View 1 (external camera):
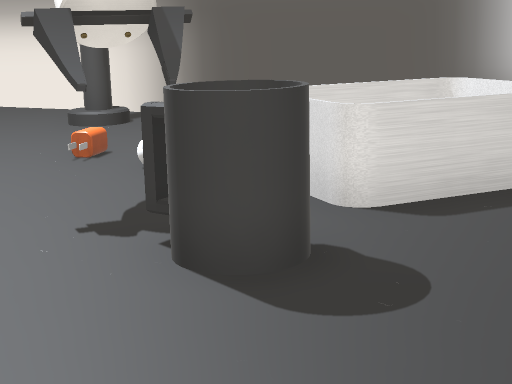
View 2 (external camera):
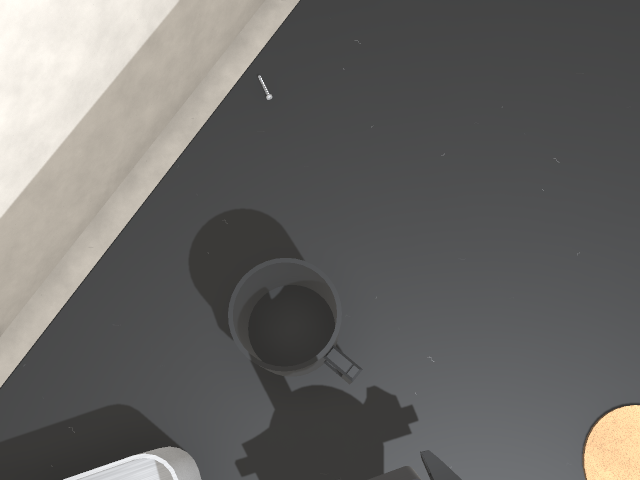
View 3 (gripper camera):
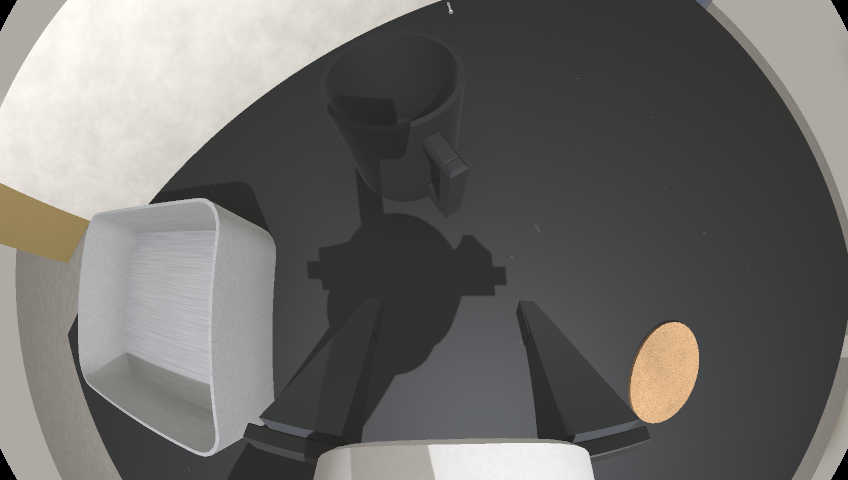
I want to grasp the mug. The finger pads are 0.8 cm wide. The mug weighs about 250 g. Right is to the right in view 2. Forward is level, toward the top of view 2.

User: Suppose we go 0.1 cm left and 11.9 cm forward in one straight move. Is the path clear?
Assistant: No.
